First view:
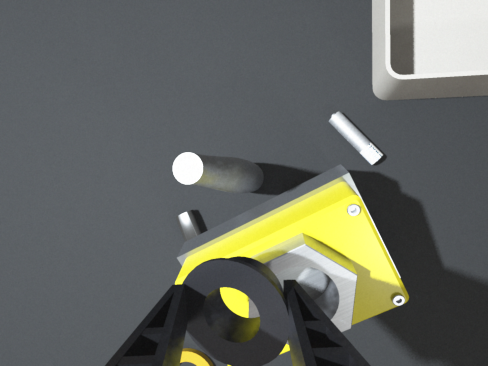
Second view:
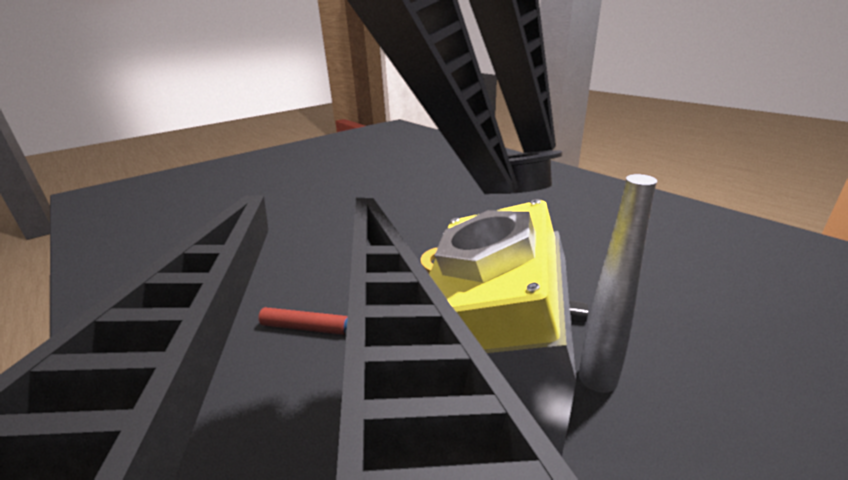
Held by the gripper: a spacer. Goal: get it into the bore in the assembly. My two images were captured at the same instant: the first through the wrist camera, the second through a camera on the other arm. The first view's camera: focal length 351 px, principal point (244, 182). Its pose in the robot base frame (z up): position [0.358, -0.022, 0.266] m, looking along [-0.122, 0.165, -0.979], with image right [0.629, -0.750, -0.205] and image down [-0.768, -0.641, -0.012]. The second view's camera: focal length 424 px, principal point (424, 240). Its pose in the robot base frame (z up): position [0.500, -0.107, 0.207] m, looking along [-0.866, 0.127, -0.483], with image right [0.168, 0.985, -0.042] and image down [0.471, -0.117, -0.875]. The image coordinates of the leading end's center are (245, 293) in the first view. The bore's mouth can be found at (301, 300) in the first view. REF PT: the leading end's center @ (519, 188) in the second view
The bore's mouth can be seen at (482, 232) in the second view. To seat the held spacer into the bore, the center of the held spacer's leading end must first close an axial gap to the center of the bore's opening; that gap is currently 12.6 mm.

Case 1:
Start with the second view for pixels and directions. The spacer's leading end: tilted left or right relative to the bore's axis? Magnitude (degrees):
left, 11.6 degrees
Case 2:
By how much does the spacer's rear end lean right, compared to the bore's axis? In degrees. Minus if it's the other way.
11.6
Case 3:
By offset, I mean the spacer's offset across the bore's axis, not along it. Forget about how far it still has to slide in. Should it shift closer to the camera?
Yes
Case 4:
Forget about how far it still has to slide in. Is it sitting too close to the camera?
No
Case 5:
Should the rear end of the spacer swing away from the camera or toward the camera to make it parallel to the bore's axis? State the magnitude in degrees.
toward, 11.4 degrees
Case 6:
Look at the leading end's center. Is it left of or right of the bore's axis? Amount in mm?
right, 24.3 mm
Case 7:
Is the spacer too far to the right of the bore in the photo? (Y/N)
Y
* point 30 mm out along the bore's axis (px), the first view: (309, 347)
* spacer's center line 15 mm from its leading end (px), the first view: (232, 313)
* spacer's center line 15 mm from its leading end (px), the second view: (516, 159)
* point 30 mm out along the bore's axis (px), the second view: (464, 179)
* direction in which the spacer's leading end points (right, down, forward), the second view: [0.13, 0.96, 0.24]
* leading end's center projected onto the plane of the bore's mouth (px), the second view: (525, 209)
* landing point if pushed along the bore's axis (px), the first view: (246, 277)
